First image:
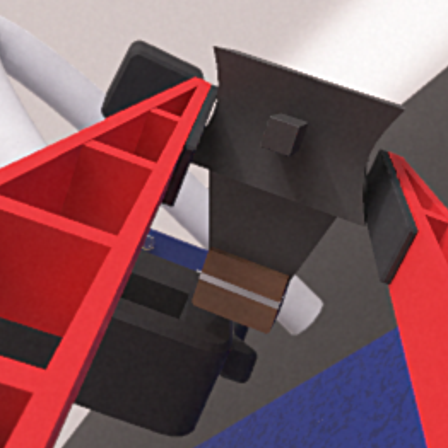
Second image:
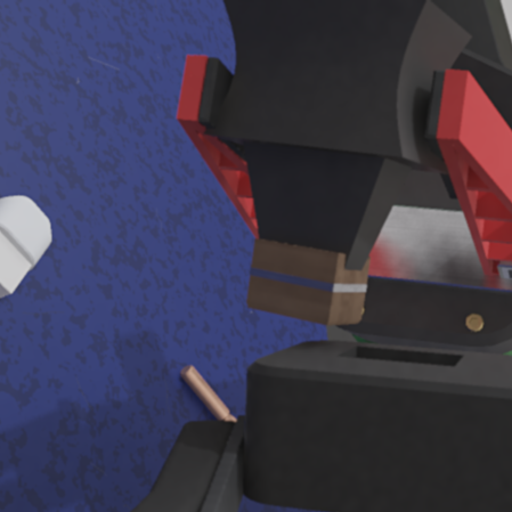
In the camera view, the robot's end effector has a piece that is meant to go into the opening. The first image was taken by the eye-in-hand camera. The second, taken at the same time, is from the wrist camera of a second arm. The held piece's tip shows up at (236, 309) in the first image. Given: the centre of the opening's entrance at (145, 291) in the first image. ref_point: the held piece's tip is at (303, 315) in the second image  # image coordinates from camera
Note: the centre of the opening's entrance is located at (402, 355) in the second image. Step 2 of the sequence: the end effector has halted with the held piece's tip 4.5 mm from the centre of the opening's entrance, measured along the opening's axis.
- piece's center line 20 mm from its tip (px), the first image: (268, 213)
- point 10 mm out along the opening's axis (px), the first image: (165, 245)
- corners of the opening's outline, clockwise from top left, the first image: (108, 263), (189, 294), (185, 321), (94, 288)
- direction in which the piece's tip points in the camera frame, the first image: [-0.31, 0.95, 0.09]
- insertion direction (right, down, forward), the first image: [-0.40, 0.91, 0.06]
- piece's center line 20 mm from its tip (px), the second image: (321, 191)
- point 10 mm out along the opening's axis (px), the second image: (406, 290)
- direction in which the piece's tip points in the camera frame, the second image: [-0.16, 0.98, 0.12]
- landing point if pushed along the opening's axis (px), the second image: (302, 343)
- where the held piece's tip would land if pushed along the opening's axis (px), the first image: (227, 330)

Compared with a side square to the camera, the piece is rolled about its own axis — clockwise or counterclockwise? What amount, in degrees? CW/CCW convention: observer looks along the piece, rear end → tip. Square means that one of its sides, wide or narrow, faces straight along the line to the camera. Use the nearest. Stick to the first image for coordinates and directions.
7 degrees clockwise

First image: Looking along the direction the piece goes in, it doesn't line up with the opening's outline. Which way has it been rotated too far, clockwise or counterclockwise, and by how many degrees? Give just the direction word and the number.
clockwise 15

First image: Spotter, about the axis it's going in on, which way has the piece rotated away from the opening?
Clockwise

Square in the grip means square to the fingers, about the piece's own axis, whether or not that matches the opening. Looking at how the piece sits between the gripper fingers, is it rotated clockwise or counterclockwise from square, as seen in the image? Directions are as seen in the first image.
Clockwise

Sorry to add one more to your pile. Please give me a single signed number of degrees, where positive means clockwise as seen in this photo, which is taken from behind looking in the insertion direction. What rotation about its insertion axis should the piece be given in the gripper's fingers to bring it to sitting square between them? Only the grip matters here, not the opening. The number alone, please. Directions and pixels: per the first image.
-15

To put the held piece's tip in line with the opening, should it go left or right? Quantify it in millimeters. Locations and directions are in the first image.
17.6 mm left

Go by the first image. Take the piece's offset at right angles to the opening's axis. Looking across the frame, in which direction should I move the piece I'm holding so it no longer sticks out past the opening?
To the left.

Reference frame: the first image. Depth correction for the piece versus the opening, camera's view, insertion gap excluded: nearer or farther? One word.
farther

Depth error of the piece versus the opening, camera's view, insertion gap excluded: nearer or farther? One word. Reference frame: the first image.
nearer

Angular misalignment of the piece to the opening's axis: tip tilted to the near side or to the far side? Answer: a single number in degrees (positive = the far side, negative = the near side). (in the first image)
1

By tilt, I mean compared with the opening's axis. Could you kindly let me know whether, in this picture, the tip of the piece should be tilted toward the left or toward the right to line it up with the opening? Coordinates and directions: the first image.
The tip should be tilted toward the left.

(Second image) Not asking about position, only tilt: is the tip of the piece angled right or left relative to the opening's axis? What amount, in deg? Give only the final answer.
6 degrees left

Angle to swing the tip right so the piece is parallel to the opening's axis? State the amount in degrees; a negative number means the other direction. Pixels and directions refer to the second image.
6

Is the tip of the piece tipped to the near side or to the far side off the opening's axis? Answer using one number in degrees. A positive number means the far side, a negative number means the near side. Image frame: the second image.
1

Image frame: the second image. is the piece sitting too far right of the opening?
no
